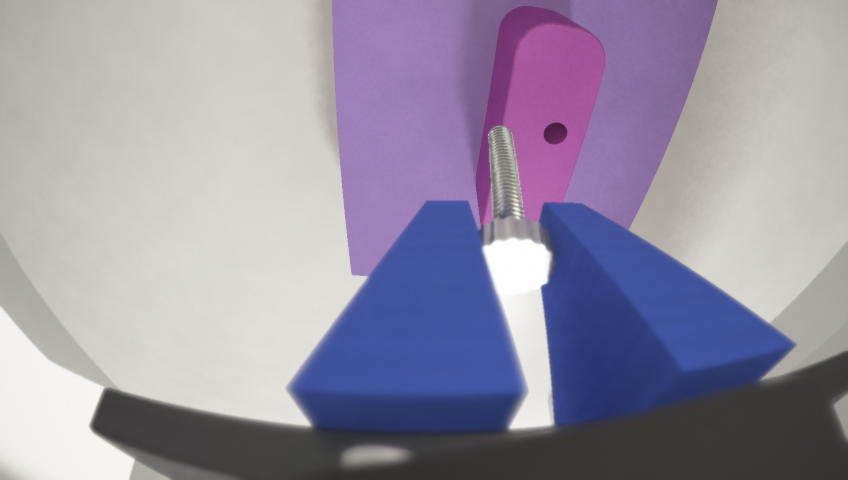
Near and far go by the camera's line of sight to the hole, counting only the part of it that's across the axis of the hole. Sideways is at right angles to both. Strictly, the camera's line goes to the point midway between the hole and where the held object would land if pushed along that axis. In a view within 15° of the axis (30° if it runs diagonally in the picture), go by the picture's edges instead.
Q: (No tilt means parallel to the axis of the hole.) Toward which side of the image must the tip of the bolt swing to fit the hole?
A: Left
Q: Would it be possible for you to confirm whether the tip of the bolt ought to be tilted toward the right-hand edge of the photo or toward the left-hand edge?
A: It ought to be tilted toward the left-hand edge.
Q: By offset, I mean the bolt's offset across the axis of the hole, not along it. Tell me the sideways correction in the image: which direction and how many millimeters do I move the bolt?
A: Right, 13 mm
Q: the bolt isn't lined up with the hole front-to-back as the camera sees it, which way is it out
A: forward, toward the camera
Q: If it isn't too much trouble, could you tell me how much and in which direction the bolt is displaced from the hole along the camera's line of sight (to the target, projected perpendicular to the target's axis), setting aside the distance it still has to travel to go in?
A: 9 mm toward the camera
